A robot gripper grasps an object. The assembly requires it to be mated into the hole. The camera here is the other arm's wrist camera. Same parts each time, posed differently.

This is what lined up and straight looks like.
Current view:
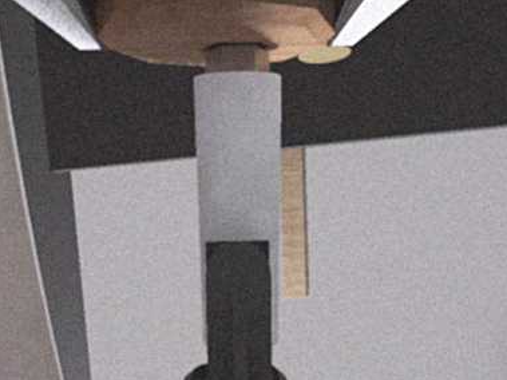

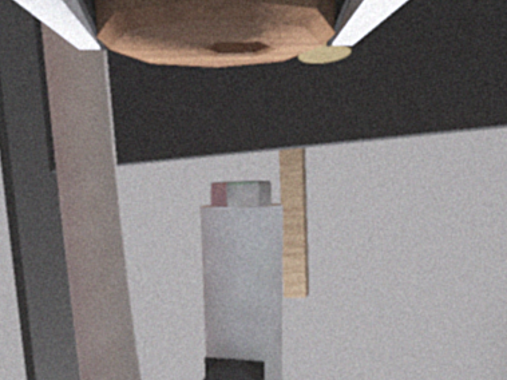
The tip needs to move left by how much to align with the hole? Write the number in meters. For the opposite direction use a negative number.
0.001
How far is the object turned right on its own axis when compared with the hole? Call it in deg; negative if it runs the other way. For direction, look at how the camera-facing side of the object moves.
1
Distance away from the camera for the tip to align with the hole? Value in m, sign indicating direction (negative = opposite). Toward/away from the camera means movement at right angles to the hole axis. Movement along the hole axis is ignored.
0.002
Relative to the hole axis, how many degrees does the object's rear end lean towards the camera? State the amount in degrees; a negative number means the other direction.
1
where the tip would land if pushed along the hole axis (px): (239, 48)

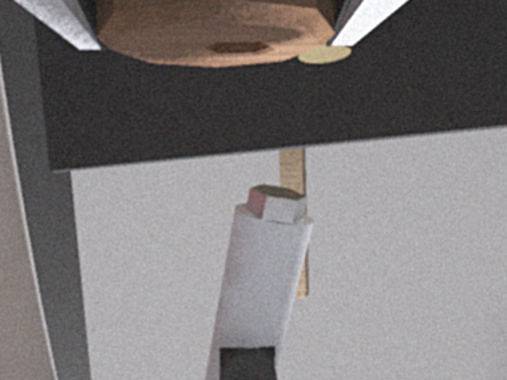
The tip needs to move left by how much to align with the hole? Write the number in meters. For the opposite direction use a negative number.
0.010
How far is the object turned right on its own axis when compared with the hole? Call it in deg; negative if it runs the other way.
1
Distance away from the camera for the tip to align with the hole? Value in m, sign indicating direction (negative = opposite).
-0.001
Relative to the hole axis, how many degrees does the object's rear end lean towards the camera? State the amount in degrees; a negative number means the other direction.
-10
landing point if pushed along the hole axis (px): (280, 49)

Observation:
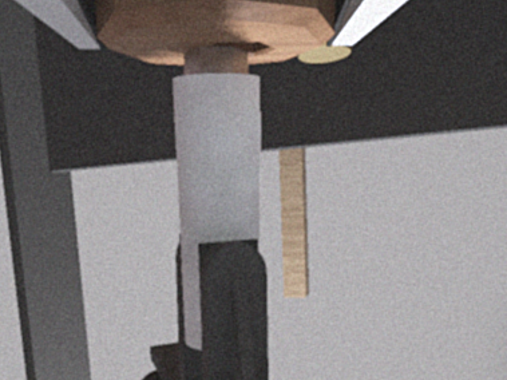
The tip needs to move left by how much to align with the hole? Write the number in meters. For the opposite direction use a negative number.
-0.005
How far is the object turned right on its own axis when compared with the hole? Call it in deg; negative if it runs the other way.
1
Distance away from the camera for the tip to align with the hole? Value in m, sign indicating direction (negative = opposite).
0.000
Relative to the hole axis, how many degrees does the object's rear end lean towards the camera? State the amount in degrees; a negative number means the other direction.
-1
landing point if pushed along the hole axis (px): (215, 50)

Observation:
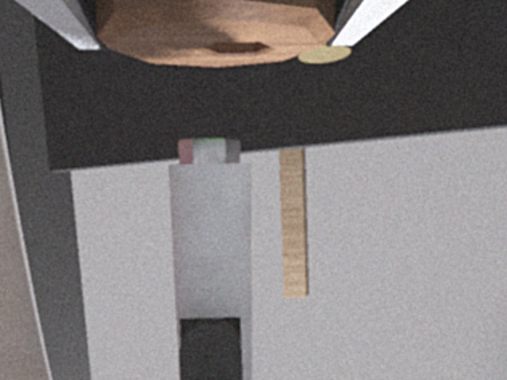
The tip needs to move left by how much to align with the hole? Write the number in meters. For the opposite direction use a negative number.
-0.007
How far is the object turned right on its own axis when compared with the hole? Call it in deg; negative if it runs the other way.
0
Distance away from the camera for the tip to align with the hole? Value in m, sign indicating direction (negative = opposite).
0.000
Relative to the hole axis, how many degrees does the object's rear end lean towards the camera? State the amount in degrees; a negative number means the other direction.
0
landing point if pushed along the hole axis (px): (206, 50)

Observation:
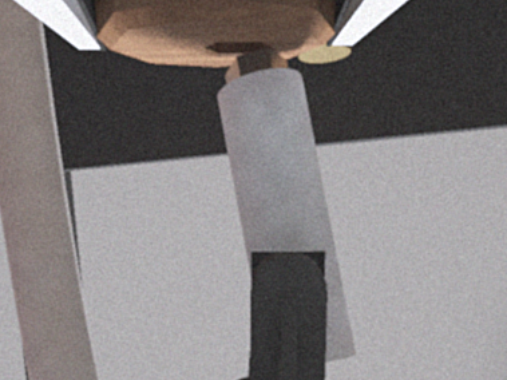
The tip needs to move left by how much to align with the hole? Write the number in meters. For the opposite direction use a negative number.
0.004
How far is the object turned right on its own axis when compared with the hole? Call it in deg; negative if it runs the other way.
-8
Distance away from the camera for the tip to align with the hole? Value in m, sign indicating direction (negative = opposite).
-0.004
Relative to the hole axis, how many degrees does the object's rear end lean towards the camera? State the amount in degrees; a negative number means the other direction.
20
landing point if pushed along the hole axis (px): (255, 52)

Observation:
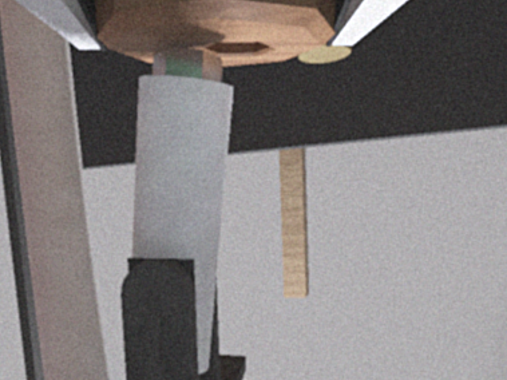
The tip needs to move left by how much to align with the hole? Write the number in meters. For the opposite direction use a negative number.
-0.011
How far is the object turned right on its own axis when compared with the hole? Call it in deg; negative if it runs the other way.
-2
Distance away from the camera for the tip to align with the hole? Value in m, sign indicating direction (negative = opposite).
0.008
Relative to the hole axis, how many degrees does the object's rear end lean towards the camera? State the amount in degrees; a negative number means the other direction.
1
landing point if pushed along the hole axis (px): (187, 42)
